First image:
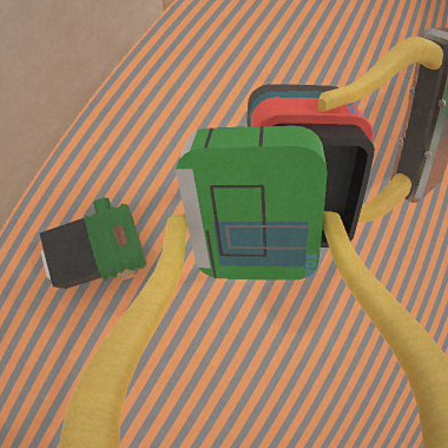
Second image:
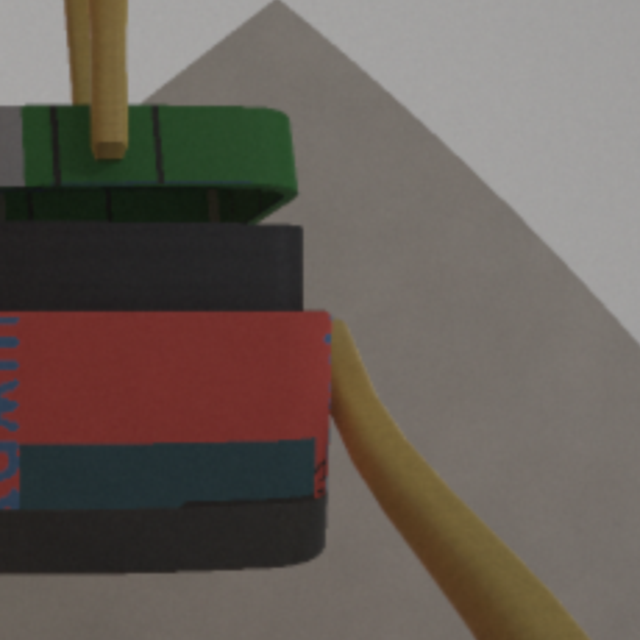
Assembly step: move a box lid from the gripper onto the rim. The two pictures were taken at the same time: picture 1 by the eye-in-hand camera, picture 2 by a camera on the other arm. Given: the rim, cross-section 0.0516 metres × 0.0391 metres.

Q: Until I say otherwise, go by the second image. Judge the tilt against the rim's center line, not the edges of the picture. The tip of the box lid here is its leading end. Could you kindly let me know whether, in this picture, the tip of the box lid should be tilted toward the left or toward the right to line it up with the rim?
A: The tip should be tilted toward the left.

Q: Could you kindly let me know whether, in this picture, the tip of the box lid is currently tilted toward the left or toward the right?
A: The tip is tilted toward the right.

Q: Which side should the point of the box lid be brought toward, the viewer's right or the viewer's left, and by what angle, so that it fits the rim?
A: The viewer's left, 3.3°

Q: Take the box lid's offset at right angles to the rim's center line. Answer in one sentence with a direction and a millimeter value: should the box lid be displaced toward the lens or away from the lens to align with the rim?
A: It should be displaced 24.0 mm toward the lens.

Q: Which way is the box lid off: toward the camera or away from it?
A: Away from the camera, 24.0 mm.

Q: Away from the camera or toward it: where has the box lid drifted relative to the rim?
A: Away from it

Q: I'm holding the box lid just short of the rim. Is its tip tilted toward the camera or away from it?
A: Toward the camera.

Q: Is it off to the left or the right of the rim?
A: right

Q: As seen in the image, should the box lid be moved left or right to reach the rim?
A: Left
